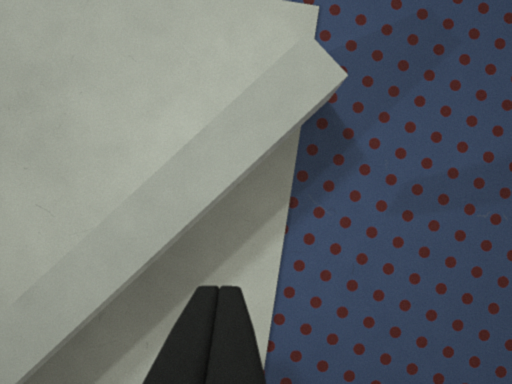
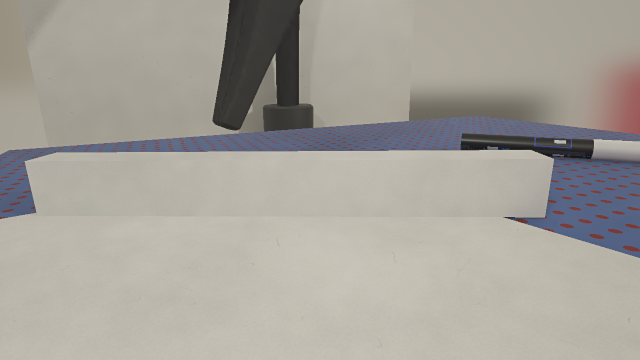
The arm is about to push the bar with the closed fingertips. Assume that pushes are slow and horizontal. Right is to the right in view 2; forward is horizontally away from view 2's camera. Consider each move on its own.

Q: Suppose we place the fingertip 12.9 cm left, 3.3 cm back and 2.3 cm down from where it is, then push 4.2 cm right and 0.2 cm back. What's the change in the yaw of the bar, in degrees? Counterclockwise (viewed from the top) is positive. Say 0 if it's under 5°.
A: 0

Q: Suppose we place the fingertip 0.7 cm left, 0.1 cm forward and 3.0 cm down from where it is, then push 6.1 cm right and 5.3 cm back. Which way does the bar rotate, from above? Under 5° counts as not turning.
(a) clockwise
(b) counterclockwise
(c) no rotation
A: c

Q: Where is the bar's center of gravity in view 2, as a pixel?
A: (284, 182)

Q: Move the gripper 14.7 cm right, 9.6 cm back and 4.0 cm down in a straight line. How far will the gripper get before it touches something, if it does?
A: About 4.6 cm

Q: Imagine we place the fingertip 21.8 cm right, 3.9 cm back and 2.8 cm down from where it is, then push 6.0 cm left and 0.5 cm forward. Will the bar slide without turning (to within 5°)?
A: Yes

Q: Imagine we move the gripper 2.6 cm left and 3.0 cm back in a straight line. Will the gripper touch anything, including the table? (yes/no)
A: no

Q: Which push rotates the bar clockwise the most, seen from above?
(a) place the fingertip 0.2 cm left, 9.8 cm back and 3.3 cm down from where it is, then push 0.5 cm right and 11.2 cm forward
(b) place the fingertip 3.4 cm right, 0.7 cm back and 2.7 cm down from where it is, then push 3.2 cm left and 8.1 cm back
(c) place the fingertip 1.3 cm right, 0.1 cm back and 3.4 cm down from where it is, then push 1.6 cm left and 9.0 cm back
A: (a)
